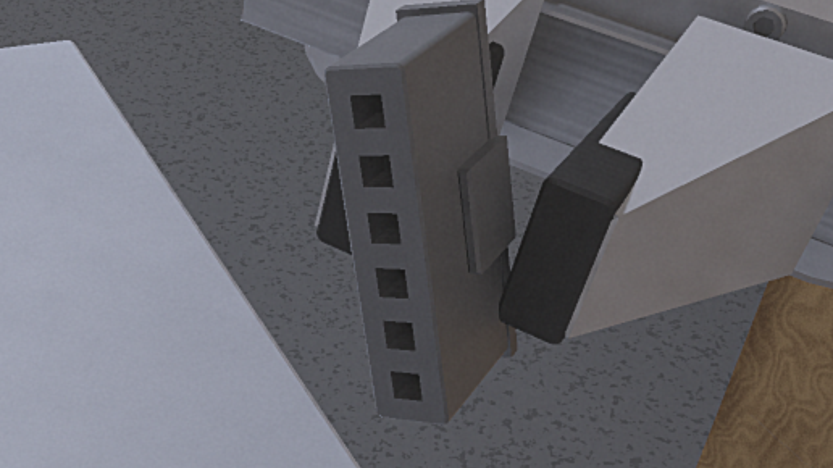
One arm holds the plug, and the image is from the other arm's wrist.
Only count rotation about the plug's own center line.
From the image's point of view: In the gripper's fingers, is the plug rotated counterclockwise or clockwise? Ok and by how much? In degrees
counterclockwise, 22.9 degrees
